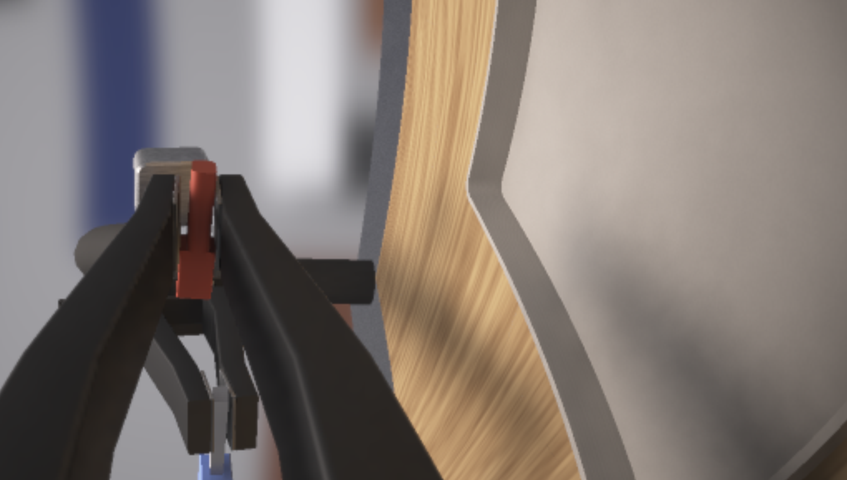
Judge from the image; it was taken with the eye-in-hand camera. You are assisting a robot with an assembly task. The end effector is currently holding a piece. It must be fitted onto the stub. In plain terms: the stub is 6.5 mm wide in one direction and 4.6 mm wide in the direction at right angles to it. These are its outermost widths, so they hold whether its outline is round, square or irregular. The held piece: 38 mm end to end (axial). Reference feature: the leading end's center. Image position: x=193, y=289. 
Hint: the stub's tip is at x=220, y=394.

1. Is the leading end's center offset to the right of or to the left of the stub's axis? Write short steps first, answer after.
Leading end at x=193, y=289, stub at x=220, y=394
Gap along the axis ≈ 28.0 mm
Pushed straight on, it lands at x=193, y=356
Its miss has a component of 28.1 px to the left
Scale that way ≈ 3.11 px/mm
Offset = 28.1 / 3.11 = 9.0 mm
Final answer: left
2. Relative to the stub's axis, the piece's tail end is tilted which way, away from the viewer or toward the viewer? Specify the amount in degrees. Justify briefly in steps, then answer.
If it were straight, the piece would be seen about 54° from end-on
It's seen about 61° from end-on
Its tail end leans 61 - 54 = 7° away from the viewer, so its leading end points toward the viewer
Final answer: away, 7°
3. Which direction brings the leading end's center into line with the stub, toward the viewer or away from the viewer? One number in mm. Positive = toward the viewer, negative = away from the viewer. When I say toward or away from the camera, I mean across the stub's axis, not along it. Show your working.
Leading end at x=193, y=289, stub at x=220, y=394
Gap along the axis ≈ 28.0 mm
Pushed straight on, it lands at x=193, y=356
Its miss has a component of 37.3 px away from the viewer
Scale that way ≈ 2.2 px/mm
Offset = 37.3 / 2.2 = 17.0 mm
Final answer: 17.0
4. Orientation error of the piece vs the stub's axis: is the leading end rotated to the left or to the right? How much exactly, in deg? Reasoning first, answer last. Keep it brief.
Leading end at x=193, y=289
30 mm back along its center line: x=201, y=195
If it were straight, that would be at x=193, y=199
The difference has a component of 7.9 px to the right
At about 3.63 px/mm, that's 7.9 / 3.63 = 2.2 mm
Its tail end leans asin(2.2 / 30) = 4° that way, so its leading end points to the left
Final answer: left, 4°
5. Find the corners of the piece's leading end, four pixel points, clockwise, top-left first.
x=177, y=278, x=209, y=281, x=210, y=300, x=176, y=298
